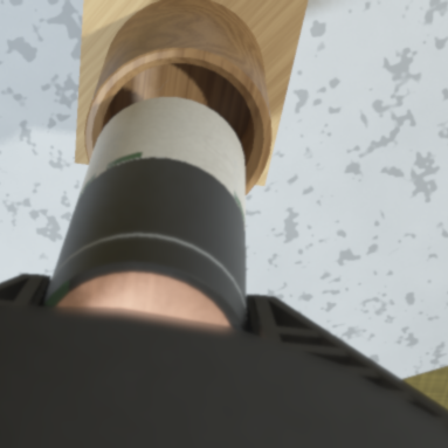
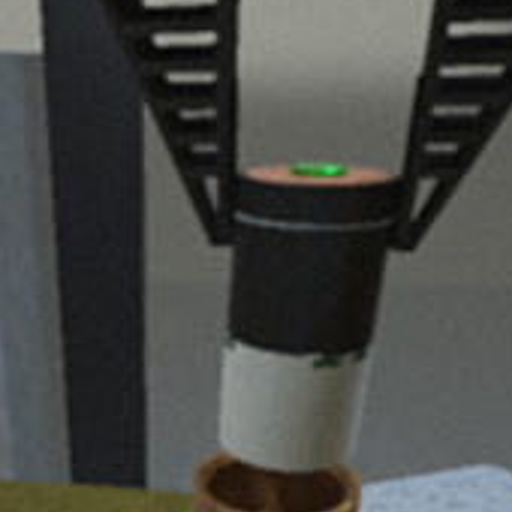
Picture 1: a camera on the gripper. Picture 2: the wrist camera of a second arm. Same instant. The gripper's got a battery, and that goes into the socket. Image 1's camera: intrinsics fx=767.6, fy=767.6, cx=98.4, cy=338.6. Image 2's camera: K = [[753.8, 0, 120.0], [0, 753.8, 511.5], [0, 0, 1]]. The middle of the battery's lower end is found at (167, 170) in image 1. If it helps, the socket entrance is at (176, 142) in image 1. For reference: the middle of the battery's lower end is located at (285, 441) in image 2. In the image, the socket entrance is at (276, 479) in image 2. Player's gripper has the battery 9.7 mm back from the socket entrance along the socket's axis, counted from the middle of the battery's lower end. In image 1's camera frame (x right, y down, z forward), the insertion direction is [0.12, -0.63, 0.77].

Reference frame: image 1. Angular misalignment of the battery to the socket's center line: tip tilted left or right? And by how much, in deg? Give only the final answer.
Right, 1.2°
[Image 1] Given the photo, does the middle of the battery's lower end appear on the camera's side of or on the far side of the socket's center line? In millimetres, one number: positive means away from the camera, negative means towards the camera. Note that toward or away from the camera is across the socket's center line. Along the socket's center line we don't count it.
1.9
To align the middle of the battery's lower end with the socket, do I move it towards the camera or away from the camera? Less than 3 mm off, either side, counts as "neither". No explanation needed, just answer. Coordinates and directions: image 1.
neither
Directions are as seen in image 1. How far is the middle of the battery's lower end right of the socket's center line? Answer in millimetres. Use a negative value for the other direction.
-1.4
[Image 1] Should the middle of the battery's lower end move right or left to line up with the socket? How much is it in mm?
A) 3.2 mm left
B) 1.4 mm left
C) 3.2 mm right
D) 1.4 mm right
D
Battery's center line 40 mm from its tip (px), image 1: (151, 275)
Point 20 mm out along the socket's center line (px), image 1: (172, 185)
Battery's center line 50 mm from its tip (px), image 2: (311, 229)
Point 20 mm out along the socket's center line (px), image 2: (282, 405)
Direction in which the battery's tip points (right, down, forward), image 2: [0.00, 0.86, 0.51]
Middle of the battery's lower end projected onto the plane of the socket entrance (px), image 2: (282, 476)
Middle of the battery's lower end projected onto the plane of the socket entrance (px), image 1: (169, 150)
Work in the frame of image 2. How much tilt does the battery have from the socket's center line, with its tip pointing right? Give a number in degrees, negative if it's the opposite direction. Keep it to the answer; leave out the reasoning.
-1.2
